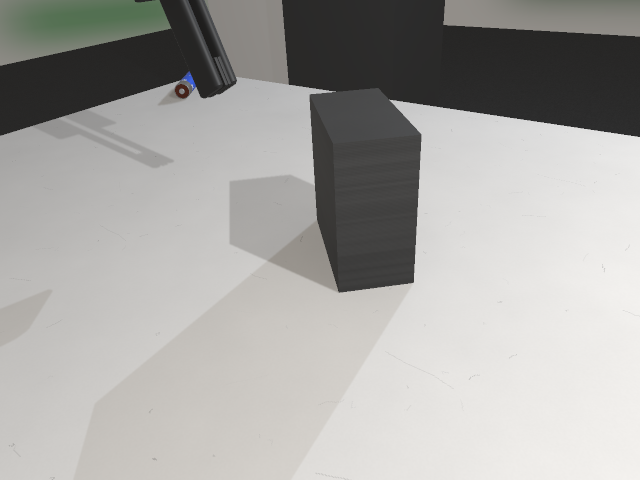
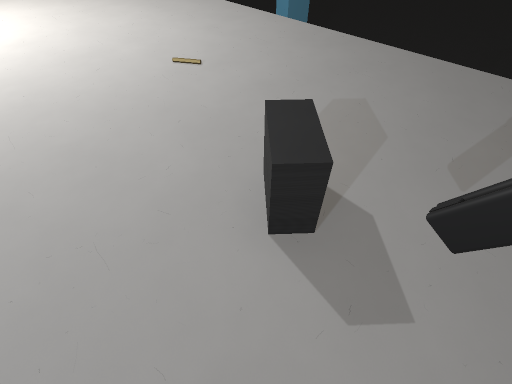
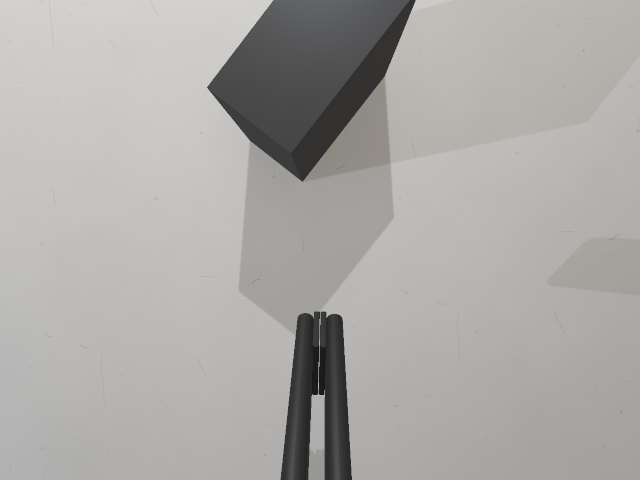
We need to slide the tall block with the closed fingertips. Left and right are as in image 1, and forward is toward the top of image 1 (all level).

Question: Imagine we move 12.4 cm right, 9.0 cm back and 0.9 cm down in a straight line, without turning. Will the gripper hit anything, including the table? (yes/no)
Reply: yes
